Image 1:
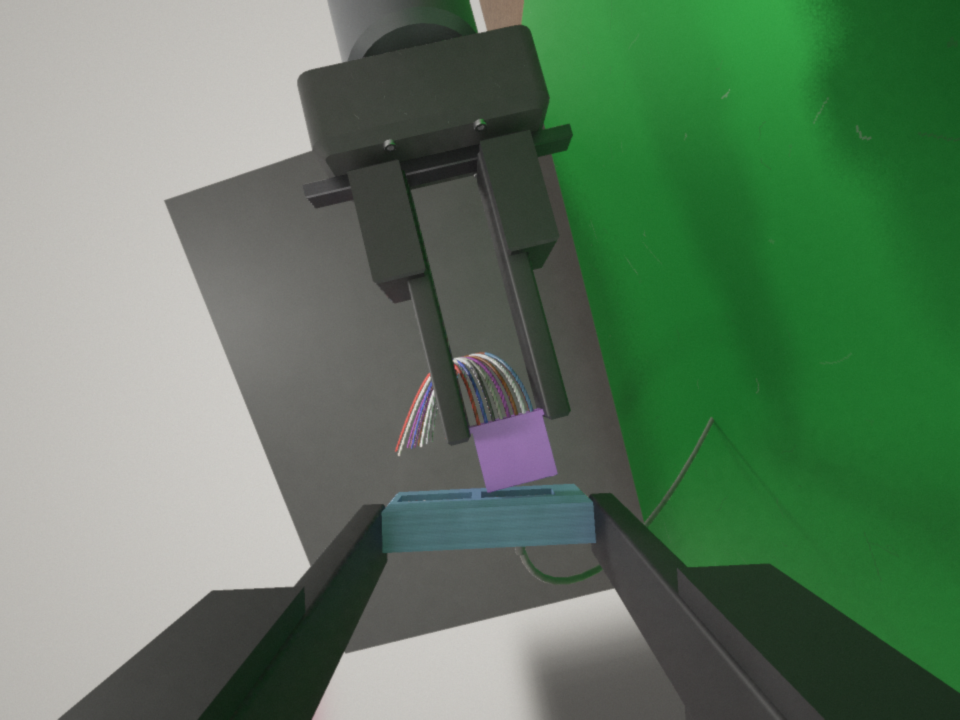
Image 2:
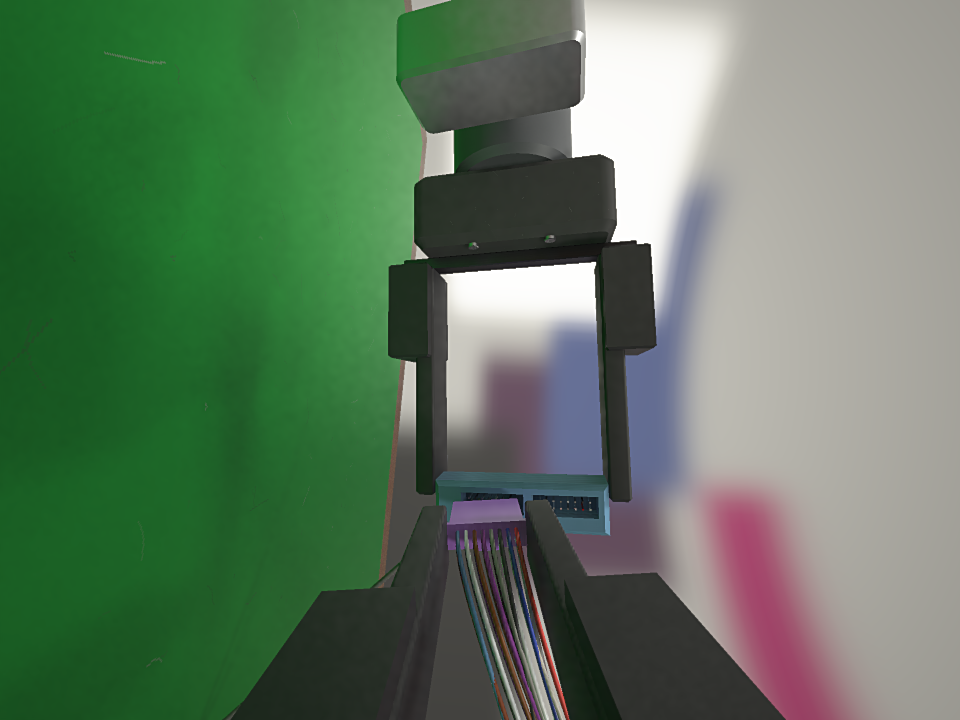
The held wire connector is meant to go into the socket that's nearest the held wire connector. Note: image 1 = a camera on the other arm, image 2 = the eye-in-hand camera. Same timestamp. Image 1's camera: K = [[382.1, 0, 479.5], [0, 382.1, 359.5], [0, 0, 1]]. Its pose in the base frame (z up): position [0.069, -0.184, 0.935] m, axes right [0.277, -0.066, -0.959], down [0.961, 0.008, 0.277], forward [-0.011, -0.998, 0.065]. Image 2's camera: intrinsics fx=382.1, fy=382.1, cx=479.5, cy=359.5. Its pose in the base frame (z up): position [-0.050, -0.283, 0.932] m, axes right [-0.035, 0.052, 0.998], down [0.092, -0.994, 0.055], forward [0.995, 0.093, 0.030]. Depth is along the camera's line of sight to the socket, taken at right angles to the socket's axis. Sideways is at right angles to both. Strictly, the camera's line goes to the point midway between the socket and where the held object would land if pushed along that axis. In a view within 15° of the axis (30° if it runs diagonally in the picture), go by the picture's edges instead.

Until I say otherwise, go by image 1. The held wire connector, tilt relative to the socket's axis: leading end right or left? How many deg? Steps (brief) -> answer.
Leading end at (521, 481)
20 mm back along its center line: (508, 429)
If it were straight, that would be at (518, 428)
The difference has a component of 10.3 px left
At about 2.6 px/mm, that's 10.3 / 2.6 = 4.0 mm
Its rear end leans asin(4.0 / 20) = 12° that way, so its leading end points right
So: Right, 12°
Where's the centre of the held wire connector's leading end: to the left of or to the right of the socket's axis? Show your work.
Leading end at (521, 481), socket at (517, 492)
Gap along the axis ≈ 3.9 mm
Pushed straight in, it lands at (521, 491)
Its miss has a component of 5.0 px right
Scale that way ≈ 2.65 px/mm
Offset = 5.0 / 2.65 = 1.9 mm
So: Right
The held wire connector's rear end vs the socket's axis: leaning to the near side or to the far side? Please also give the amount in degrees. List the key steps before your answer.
If it were straight, the held wire connector would be seen about 77° from end-on
It's seen about 76° from end-on
Its rear end leans 77 - 76 = 1° to the near side, so its leading end points to the far side
So: Near side, 1°
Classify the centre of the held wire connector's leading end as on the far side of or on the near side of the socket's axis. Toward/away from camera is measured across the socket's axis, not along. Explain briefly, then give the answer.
Image 1: leading end at (521, 481), socket at (517, 492)
Image 2: leading end at (485, 509), socket at (491, 503)
Let g be the gap along the axis, d the offset away from image 1's camera, and s the offset to the right in image 1
s ≈ 1.9 mm
In image 1 it looks 4.2 mm out along the axis: 0.97 g + 0.25 d = 4.2
In image 2 it looks 3.4 mm out along the axis: 0.37 g + 0.86 d + 0.34 s = 3.4
Solving: g = 3.9 mm, d = 1.5 mm
So: Far side
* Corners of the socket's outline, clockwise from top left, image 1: (480, 491), (551, 488), (555, 494), (480, 497)
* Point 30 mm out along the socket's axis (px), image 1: (512, 412)
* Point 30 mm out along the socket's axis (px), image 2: (477, 533)
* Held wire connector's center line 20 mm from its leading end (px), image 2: (486, 529)
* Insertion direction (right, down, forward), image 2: [0.19, 0.01, 0.98]
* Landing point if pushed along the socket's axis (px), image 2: (487, 506)
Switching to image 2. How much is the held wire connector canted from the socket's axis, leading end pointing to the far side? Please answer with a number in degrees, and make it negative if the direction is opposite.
6
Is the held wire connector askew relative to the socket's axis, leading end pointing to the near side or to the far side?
Far side
